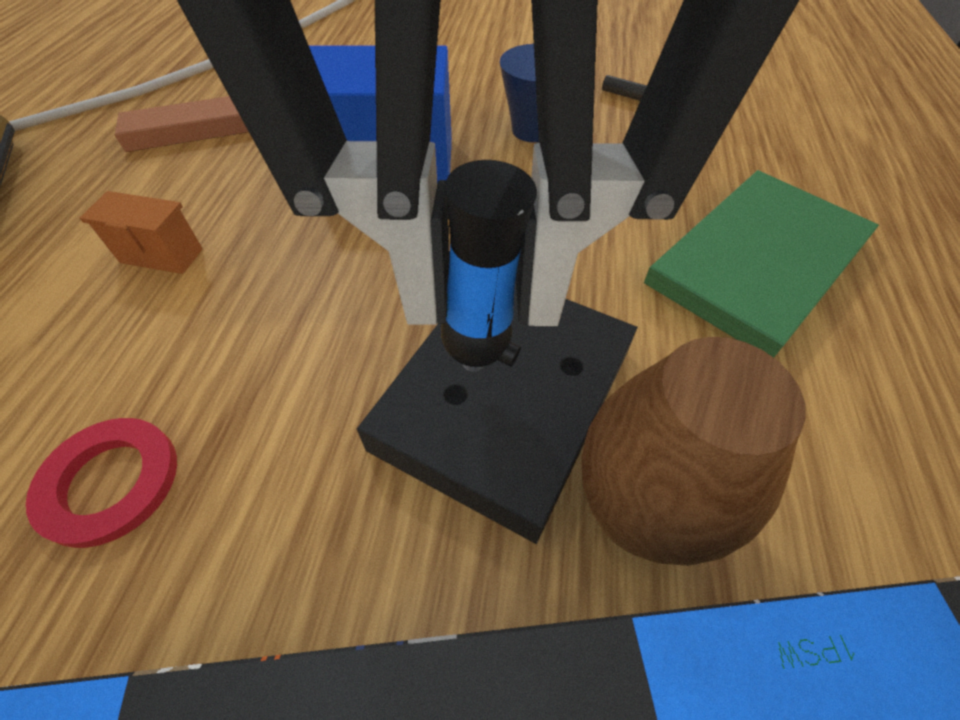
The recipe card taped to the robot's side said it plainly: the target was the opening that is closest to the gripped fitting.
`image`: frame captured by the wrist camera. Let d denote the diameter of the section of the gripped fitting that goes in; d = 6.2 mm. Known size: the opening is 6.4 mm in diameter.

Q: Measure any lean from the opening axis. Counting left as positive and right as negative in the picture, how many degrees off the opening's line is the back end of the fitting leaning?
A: -4°
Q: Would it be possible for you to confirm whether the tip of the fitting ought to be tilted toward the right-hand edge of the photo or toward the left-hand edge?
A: It ought to be tilted toward the right-hand edge.
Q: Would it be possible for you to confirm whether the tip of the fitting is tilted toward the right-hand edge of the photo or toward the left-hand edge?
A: It is tilted toward the left-hand edge.
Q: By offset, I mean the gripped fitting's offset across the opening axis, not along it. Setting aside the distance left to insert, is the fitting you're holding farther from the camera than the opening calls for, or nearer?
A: Farther
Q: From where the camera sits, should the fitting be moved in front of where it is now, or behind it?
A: in front
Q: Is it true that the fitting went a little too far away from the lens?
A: Yes
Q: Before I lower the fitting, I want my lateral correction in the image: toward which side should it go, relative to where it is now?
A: The left.
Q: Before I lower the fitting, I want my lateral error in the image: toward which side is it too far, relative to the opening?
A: The right.
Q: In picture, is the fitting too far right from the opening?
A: Yes
